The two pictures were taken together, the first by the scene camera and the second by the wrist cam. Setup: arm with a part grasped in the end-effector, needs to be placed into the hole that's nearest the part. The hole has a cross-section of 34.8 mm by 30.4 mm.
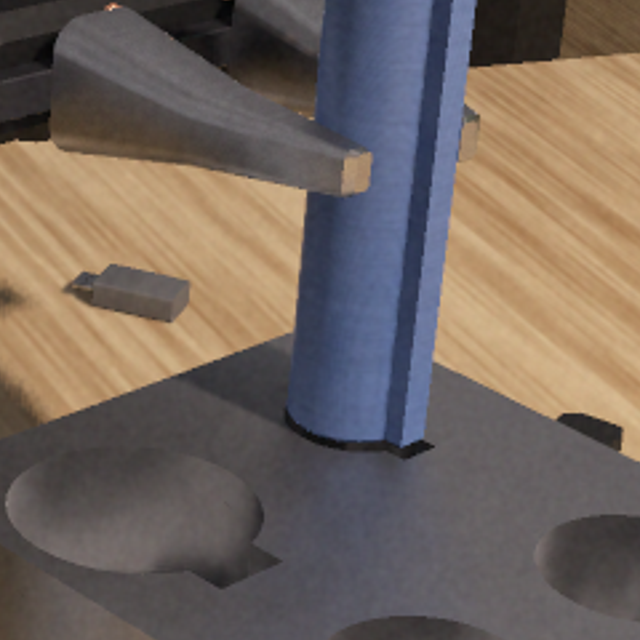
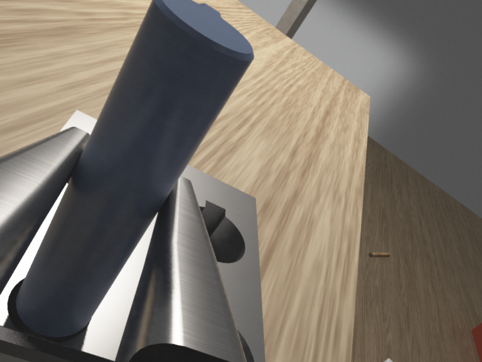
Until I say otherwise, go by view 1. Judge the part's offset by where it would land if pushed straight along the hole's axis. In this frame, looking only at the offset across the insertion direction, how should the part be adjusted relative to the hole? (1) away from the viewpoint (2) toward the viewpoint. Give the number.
1
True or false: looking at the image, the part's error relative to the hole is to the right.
False
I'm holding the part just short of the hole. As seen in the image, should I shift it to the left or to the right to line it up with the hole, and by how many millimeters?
To the right, 0.9 mm
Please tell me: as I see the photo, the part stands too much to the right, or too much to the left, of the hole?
Too much to the left
